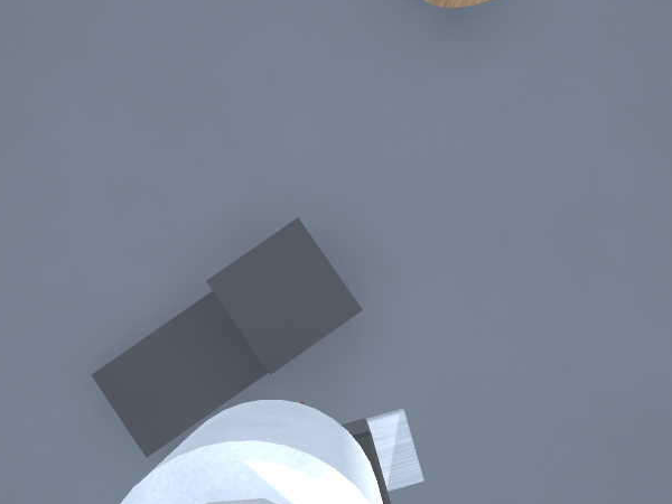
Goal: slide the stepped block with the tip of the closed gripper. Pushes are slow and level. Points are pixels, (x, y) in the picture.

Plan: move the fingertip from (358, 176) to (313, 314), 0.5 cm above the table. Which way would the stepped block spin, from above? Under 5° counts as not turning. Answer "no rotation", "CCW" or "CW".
CW
